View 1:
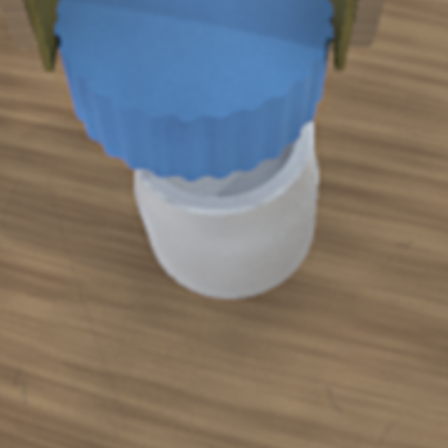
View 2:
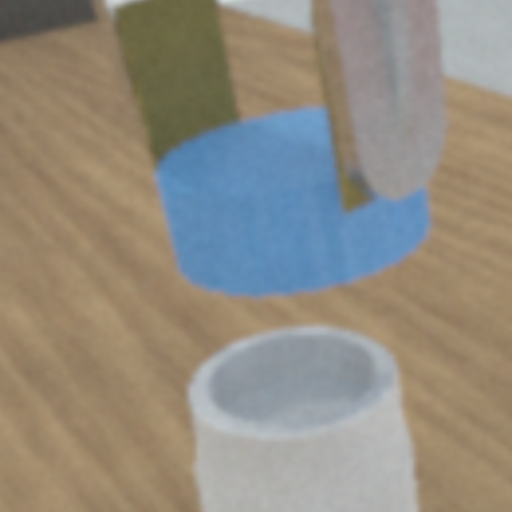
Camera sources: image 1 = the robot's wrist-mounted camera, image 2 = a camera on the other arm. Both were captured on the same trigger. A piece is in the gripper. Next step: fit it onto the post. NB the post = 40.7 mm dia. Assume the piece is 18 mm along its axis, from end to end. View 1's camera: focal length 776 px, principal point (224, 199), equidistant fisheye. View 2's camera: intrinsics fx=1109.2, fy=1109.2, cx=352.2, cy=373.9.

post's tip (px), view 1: (220, 129)
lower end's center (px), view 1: (196, 72)
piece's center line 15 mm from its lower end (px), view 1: (194, 16)
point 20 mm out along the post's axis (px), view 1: (213, 73)
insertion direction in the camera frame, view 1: [0.06, 0.48, 0.88]
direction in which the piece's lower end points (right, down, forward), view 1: [0.00, 0.49, 0.87]
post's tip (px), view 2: (292, 375)
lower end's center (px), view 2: (303, 240)
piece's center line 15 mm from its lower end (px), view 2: (289, 161)
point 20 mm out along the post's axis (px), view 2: (279, 283)
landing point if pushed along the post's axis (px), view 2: (319, 367)
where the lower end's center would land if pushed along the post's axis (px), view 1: (208, 150)
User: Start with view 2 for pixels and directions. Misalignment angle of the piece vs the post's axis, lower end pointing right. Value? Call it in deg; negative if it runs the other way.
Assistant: 3
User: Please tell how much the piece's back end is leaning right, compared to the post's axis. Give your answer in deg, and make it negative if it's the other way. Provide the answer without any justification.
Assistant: -3
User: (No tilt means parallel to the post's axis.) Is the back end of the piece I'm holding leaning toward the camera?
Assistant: No.
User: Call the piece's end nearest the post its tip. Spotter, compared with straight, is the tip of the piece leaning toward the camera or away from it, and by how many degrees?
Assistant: Toward the camera, 2°
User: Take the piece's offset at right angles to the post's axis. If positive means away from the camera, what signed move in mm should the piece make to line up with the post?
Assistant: -2 mm
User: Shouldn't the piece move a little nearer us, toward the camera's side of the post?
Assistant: Yes
